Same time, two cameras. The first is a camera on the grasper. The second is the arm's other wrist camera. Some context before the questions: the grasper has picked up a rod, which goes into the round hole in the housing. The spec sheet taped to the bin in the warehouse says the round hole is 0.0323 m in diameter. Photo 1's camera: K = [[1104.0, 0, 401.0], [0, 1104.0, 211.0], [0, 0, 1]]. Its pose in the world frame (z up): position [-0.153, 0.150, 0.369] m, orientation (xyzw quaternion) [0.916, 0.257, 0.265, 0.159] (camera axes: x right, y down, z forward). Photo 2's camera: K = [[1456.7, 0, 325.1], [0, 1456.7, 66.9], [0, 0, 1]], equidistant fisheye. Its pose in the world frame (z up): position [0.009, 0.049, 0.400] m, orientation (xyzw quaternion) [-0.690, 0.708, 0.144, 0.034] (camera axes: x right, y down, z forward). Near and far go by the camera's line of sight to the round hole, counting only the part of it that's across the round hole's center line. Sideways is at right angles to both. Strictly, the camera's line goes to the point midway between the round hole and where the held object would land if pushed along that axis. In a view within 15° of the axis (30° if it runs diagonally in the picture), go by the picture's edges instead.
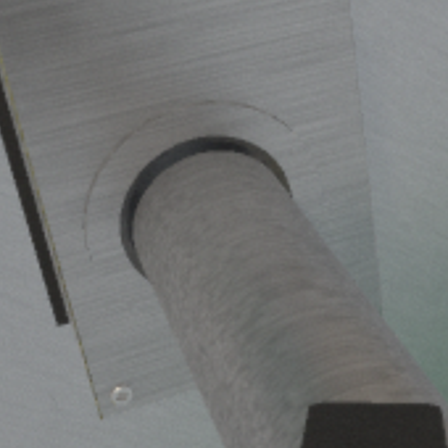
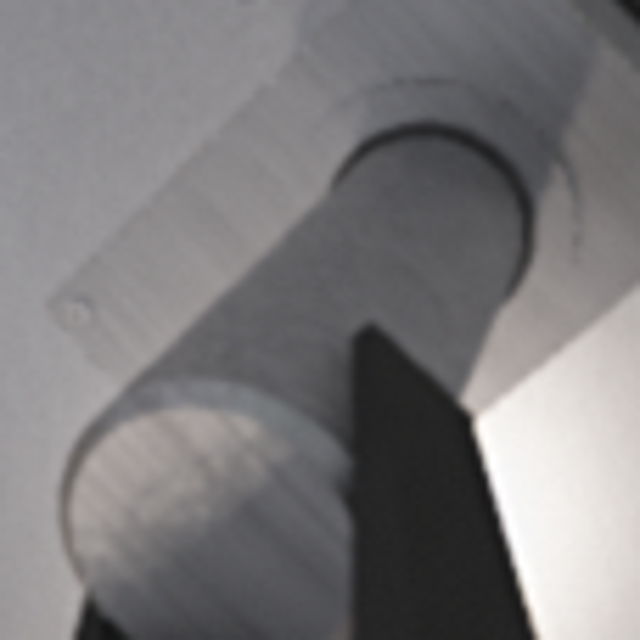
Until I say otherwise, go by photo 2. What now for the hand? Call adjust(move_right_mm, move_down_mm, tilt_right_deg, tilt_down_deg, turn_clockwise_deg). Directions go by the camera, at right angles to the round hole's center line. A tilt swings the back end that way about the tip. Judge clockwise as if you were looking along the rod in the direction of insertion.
adjust(0.0, 0.0, 0, 0, 0)
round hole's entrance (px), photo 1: (208,217)
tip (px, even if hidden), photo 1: (209,219)
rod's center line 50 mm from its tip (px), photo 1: (288,351)
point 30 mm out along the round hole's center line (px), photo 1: (252,288)
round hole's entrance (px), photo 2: (428,227)
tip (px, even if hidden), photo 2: (428,229)
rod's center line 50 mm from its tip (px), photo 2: (362,326)
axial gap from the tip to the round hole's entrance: 0.08 cm
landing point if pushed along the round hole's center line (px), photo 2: (428,227)
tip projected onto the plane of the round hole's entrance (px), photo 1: (208,217)
